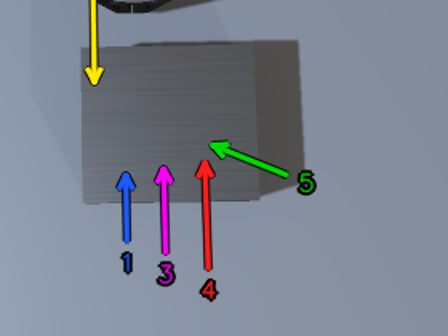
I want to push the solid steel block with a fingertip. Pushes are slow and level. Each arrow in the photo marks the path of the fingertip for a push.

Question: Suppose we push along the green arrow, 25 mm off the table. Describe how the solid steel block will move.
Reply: It slides along with almost no turn.
